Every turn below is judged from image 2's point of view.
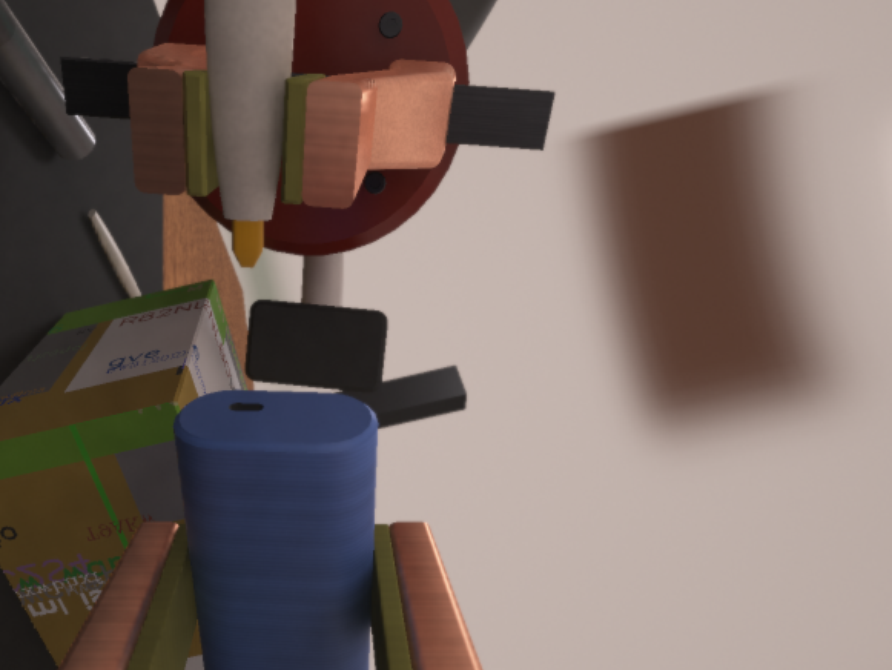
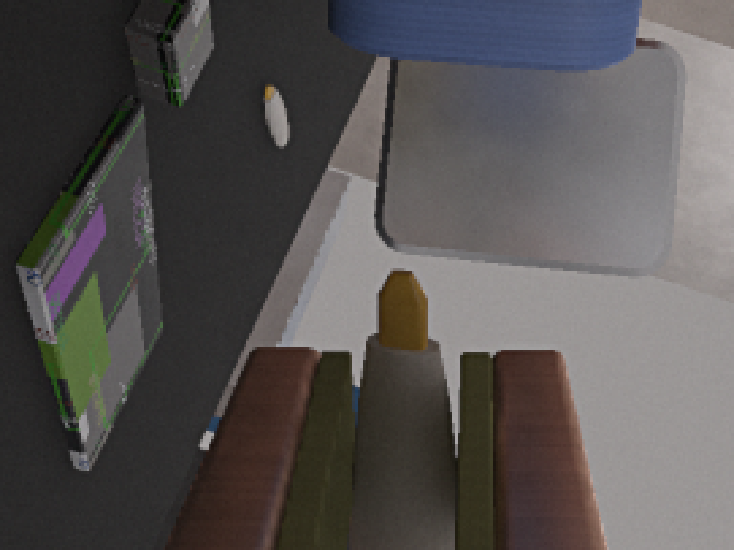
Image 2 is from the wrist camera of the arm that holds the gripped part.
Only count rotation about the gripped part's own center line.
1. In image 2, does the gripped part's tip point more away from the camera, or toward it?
Toward
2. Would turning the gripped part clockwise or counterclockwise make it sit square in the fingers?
Counterclockwise
